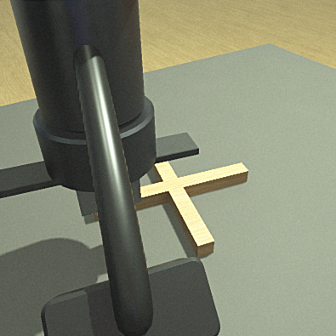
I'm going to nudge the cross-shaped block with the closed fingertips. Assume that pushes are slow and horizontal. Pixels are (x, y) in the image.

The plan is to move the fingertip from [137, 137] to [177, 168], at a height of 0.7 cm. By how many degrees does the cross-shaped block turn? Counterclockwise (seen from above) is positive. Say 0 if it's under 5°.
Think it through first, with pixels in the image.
In the image, it goes mostly right.
The center of mass is at [173, 190].
The push's line passes above the center of mass.
Pushing right, above the center of mass, turns it clockwise.
Answer: -11
